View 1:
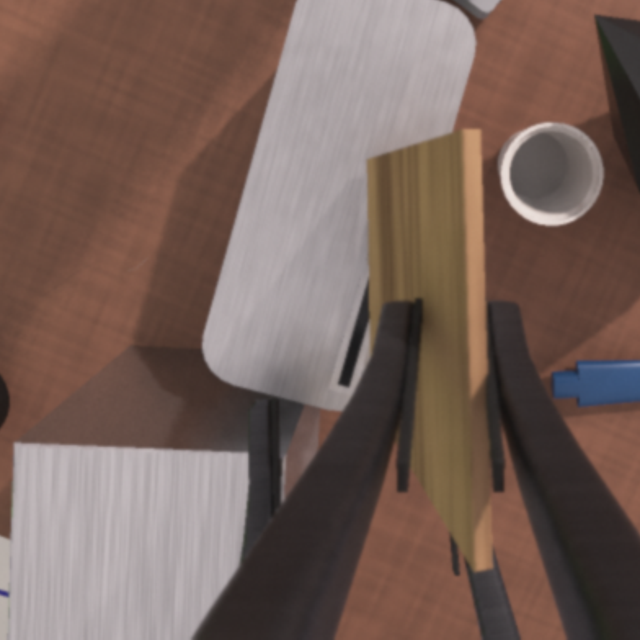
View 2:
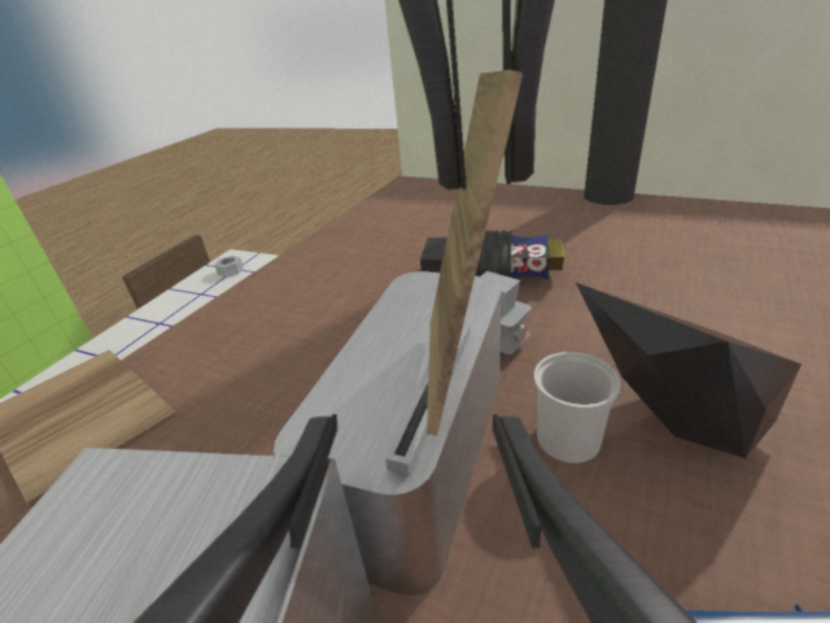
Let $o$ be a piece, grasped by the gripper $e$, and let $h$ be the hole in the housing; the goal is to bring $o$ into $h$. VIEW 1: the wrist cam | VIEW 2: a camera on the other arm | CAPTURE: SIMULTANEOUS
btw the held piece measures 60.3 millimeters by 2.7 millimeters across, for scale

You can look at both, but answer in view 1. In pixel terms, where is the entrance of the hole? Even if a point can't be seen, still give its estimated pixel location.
(375, 274)
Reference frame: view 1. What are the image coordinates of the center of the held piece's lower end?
(374, 278)
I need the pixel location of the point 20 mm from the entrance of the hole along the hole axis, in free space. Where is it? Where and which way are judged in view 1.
(370, 296)
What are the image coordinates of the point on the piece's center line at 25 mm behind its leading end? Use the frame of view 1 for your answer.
(394, 292)
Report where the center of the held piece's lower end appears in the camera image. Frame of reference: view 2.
(432, 368)
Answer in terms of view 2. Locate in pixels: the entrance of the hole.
(434, 379)
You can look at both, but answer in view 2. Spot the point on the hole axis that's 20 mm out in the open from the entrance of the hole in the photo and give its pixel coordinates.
(429, 326)
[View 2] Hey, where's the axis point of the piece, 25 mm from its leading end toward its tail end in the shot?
(448, 294)
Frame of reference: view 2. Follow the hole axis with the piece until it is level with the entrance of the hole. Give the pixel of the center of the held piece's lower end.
(433, 379)
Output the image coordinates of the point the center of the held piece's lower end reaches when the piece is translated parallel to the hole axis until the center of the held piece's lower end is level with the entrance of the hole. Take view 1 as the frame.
(375, 274)
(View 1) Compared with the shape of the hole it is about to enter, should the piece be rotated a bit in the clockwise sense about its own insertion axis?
Yes
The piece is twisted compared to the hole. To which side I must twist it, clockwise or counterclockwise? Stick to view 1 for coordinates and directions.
Clockwise
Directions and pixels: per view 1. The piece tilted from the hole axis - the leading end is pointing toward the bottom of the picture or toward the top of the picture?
Down
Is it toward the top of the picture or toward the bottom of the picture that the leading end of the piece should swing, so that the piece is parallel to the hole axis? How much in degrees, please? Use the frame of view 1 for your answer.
7 deg up
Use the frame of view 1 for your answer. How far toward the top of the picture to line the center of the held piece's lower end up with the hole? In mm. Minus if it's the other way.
0.0
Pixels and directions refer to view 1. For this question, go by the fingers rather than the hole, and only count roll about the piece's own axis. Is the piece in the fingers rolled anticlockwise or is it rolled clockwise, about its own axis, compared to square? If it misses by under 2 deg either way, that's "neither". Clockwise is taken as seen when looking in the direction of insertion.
neither
